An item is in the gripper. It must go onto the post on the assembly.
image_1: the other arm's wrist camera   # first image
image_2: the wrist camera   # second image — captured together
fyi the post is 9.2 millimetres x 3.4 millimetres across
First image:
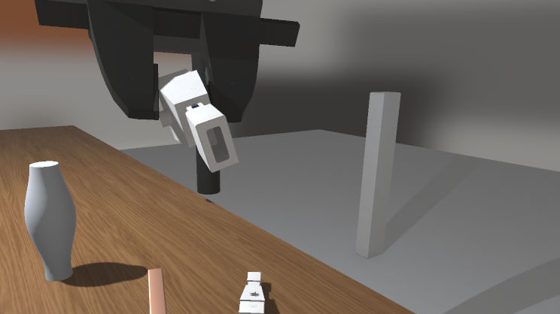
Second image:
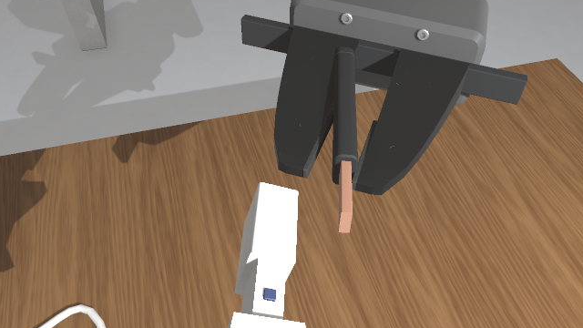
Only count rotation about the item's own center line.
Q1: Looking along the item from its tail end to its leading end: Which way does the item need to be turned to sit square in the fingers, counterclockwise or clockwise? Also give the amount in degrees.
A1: 21° counterclockwise

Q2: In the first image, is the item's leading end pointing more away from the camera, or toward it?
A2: Toward

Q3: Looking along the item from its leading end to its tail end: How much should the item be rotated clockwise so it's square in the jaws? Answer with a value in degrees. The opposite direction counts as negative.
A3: +21
